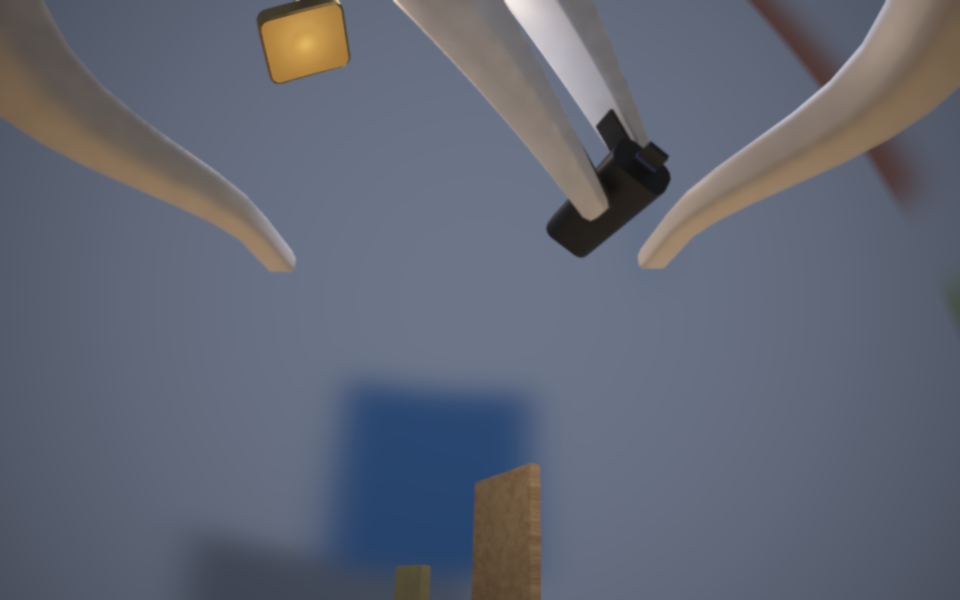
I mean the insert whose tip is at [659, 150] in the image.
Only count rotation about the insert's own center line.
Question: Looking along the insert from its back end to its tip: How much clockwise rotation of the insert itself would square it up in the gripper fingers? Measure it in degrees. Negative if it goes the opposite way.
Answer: -30
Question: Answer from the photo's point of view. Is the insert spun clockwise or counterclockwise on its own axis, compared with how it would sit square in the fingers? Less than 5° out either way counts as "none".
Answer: Counterclockwise
